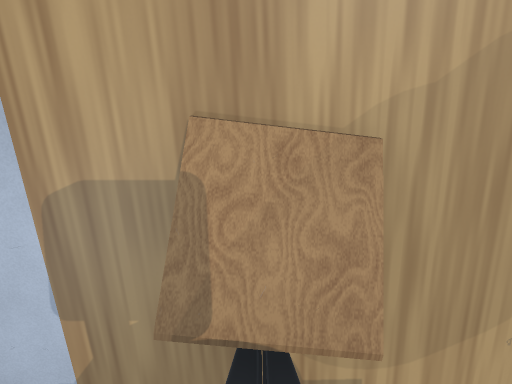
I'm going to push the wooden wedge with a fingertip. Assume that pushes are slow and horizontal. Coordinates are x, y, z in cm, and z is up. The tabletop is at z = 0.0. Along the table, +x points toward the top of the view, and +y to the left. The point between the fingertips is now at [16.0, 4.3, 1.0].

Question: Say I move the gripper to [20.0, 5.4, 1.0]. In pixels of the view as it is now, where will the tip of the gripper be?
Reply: [223, 239]

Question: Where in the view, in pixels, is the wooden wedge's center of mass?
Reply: [273, 243]

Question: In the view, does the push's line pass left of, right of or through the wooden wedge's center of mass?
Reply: Left of it

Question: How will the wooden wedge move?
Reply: It slides, and turns clockwise by about 20° (seen from above).

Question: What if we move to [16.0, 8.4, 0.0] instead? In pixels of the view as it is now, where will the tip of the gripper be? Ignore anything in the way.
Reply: [147, 327]
